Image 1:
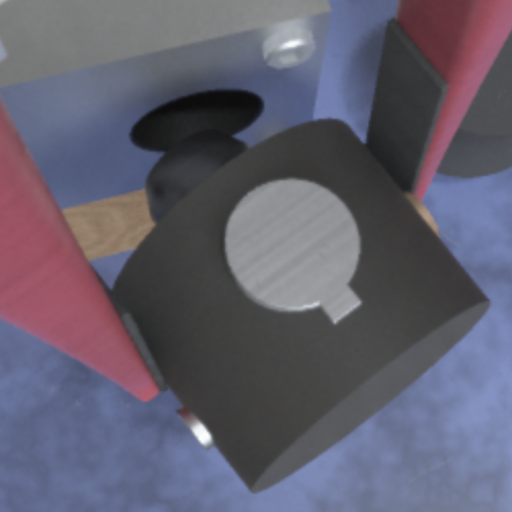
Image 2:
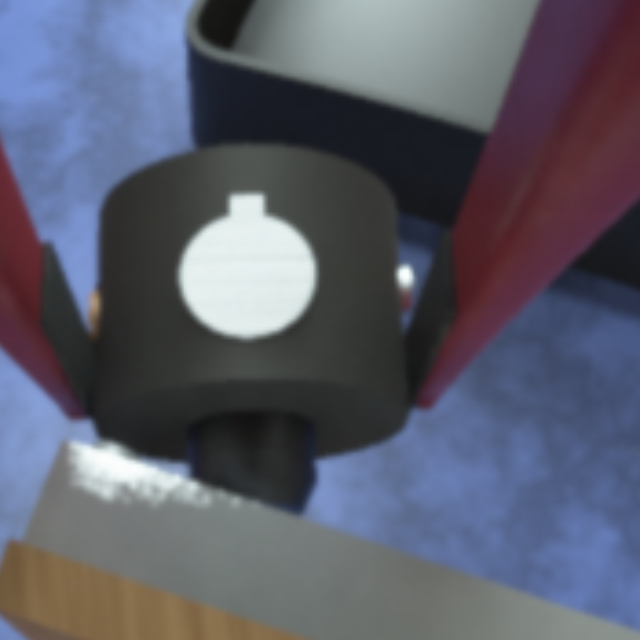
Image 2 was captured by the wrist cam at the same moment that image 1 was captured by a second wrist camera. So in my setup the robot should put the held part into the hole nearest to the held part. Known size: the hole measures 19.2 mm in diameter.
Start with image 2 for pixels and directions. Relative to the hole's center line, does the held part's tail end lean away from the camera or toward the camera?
Toward
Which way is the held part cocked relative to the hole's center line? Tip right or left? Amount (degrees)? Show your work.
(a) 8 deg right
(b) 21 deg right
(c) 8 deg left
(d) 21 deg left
Tip at (253, 513)
30 mm back along its center line: (248, 305)
If it were straight, that would be at (323, 323)
The difference has a component of 75.9 px left
At about 7.0 px/mm, that's 75.9 / 7.0 = 10.8 mm
Its tail end leans asin(10.8 / 30) = 21° that way, so its tip points right
So: b
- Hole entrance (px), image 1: (197, 122)
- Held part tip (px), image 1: (183, 163)
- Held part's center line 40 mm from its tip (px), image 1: (356, 379)
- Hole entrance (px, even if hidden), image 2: (215, 541)
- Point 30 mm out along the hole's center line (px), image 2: (287, 346)
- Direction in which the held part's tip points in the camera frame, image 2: [0.05, 0.99, -0.12]
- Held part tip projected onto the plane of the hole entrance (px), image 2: (241, 549)
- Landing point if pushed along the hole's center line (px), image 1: (173, 128)
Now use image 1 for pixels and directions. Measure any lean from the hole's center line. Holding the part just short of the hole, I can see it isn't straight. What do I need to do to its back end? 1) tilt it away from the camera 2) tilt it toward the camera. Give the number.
1
